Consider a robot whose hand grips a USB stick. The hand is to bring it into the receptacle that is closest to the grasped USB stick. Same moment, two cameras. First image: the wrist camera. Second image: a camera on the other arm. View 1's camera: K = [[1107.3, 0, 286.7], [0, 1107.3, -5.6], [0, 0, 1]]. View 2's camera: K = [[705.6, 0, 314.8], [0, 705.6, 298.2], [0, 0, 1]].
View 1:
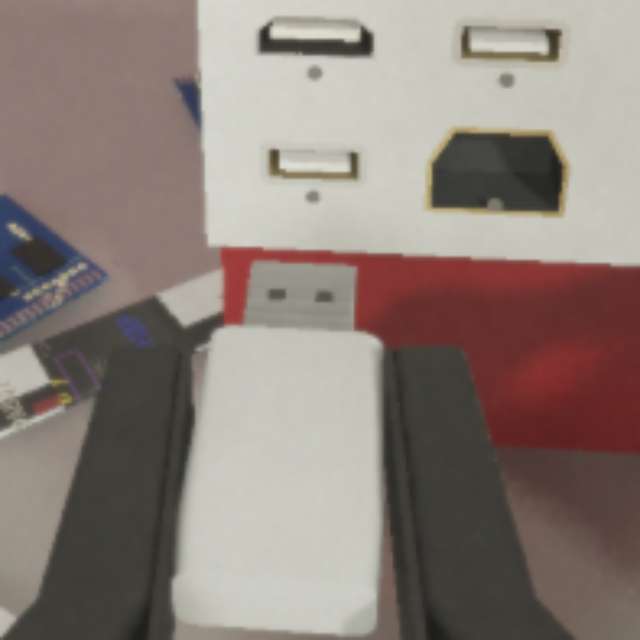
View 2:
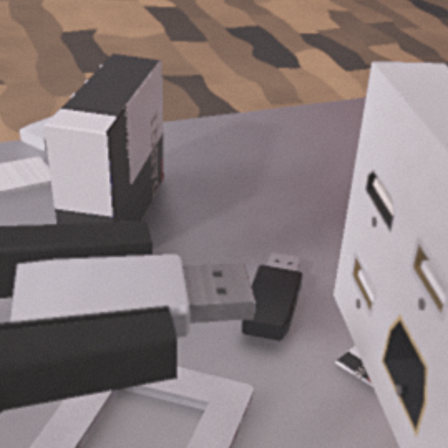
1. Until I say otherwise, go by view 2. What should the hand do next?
It's lined up and straight, so push it straight in.
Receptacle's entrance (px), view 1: (313, 164)
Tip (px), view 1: (303, 277)
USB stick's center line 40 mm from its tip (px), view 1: (274, 596)
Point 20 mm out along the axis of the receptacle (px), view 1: (305, 261)
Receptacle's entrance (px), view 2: (363, 283)
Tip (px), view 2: (249, 290)
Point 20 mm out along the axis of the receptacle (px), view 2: (263, 289)
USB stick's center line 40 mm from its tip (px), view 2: (21, 303)
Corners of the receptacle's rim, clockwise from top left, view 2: (356, 255), (374, 292), (370, 312), (352, 274)
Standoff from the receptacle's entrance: 22.7 mm
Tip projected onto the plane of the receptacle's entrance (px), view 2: (363, 283)
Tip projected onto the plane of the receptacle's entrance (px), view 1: (313, 164)
